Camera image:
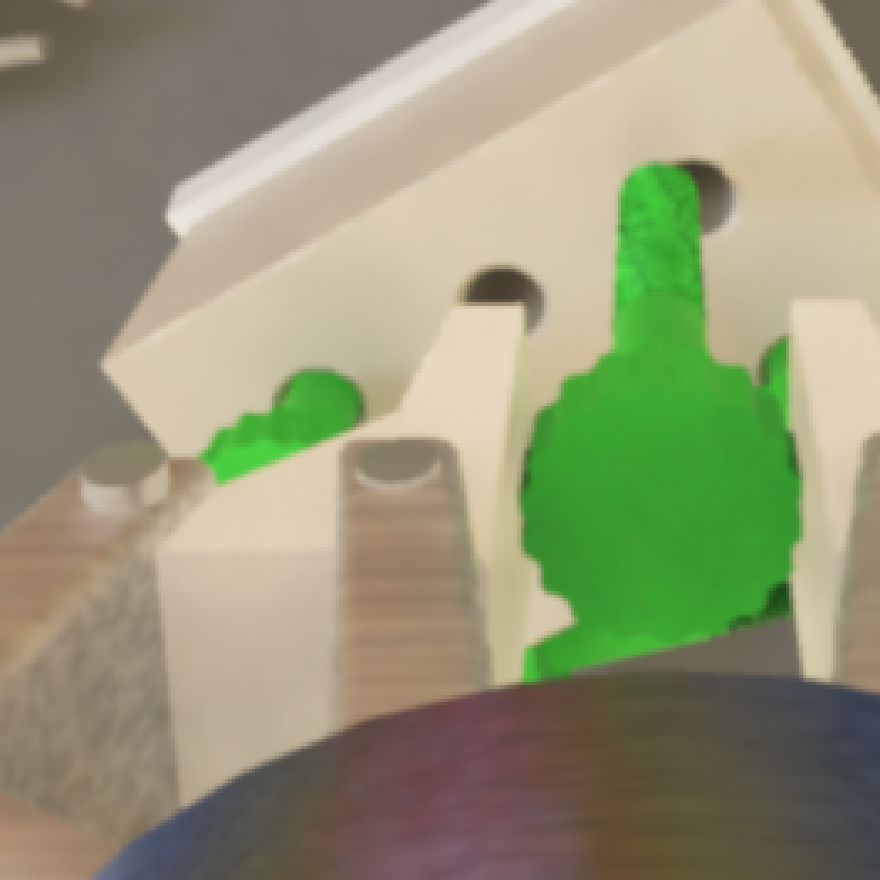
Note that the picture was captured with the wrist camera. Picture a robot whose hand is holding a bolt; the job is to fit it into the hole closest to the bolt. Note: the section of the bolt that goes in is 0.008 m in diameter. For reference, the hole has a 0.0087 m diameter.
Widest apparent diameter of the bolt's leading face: 77 px
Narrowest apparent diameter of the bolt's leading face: 72 px

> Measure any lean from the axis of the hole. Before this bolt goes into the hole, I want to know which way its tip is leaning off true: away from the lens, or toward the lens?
Away from the lens

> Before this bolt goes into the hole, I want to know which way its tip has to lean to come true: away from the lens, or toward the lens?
Toward the lens
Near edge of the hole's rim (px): (692, 163)
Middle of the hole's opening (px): (693, 202)

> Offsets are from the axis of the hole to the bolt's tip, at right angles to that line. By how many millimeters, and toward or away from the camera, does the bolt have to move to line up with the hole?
3 mm away from the camera.
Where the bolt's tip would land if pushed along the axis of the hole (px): (657, 177)
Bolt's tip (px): (657, 197)
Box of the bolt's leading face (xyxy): [619, 161, 695, 232]
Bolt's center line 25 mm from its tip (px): (659, 308)
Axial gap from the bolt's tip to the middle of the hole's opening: 5 mm
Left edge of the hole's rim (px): (651, 204)
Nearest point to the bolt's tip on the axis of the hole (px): (695, 222)
